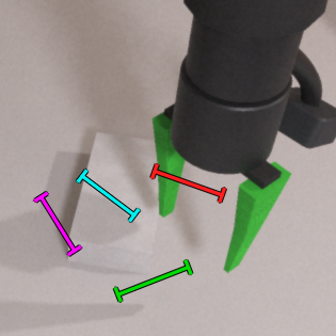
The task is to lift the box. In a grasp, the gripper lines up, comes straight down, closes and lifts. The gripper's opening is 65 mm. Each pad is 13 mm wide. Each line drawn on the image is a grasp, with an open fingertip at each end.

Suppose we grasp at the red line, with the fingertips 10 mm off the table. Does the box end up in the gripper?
No
